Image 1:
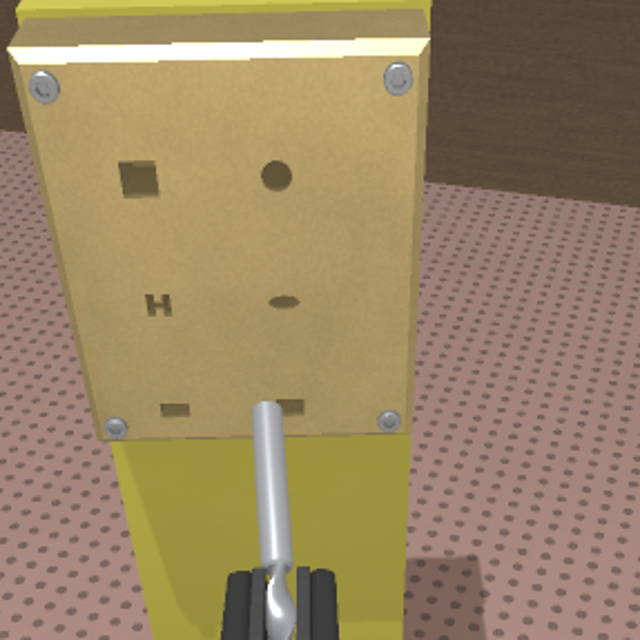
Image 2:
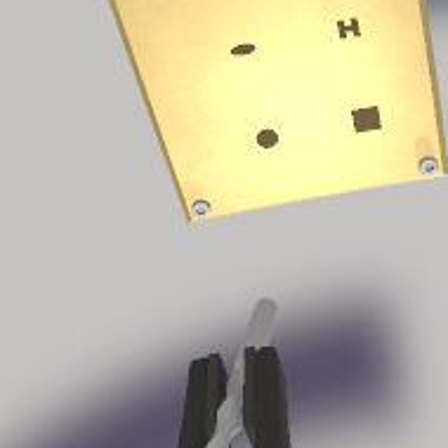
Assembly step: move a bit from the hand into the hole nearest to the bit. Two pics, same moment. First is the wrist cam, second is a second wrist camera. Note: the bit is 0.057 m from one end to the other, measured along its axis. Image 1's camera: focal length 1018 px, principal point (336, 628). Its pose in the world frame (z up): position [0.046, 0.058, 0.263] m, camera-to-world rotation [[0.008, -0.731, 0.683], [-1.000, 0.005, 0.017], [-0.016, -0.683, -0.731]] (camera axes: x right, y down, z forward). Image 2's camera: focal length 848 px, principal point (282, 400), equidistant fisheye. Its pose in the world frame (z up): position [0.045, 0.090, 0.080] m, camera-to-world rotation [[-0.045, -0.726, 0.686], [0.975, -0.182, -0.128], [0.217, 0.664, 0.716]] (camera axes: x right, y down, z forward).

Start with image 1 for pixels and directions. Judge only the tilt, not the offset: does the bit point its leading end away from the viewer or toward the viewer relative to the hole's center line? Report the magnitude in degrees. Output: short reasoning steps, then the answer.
If it were straight, the bit would be seen about 35° from end-on
It's seen about 53° from end-on
Its rear end leans 53 - 35 = 18° away from the viewer, so its leading end points toward the viewer
Final answer: Toward, 18°
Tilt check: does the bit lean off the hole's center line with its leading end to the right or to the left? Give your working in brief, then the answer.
Leading end at (266, 408)
30 mm back along its center line: (279, 600)
If it were straight, that would be at (259, 553)
The difference has a component of 22.9 px to the right
At about 8.09 px/mm, that's 22.9 / 8.09 = 2.8 mm
Its rear end leans asin(2.8 / 30) = 5° that way, so its leading end points to the left
Final answer: Left
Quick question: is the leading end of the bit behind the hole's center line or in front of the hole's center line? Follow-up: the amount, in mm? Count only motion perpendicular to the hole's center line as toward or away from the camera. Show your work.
Image 1: leading end at (266, 408), hole at (276, 176)
Image 2: leading end at (266, 308), hole at (267, 138)
Let g be the gap along the axis, d the offset away from image 1's camera, and s the offset to the right in image 1
s ≈ 0.2 mm
In image 1 it looks 29.7 mm out along the axis: 0.39 g + 0.92 d = 29.7
In image 2 it looks 31.4 mm out along the axis: 0.49 g - 0.87 d + 0.1 s = 31.4
Solving: g = 69.2 mm, d = 2.9 mm
Final answer: Behind, 2.9 mm
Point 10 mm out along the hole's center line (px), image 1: (275, 200)
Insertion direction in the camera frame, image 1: [-0.02, -0.73, 0.68]
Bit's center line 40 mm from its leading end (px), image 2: (231, 416)
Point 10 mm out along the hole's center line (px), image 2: (267, 158)
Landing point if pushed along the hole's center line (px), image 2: (265, 129)
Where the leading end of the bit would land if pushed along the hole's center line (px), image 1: (276, 191)
